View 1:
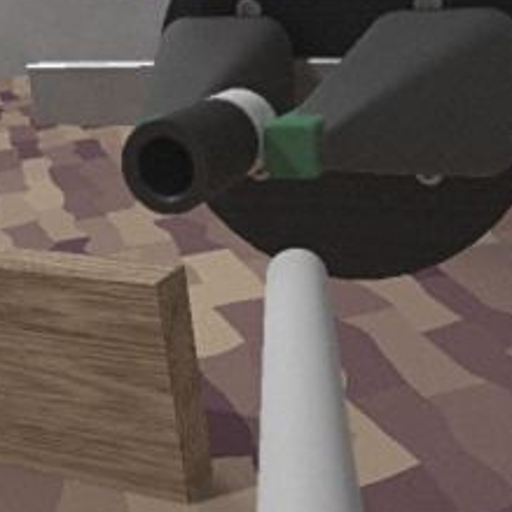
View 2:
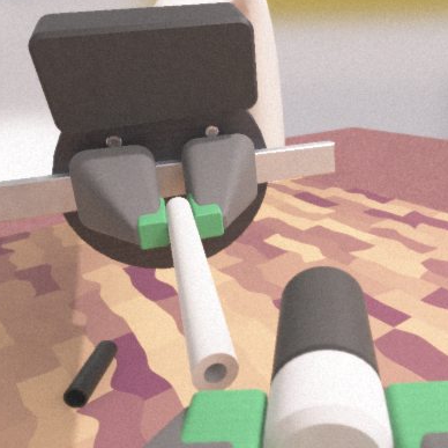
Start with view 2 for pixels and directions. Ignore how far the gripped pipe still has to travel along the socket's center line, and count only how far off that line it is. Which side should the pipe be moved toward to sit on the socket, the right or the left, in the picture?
right
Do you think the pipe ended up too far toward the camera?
No
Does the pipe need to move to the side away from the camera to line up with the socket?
No
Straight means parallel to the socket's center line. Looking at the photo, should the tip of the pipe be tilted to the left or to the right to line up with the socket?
To the left.
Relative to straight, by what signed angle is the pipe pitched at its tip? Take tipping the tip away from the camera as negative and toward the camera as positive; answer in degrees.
+4.3°
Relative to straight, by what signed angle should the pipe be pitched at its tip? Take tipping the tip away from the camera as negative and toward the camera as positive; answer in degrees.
-4.3°
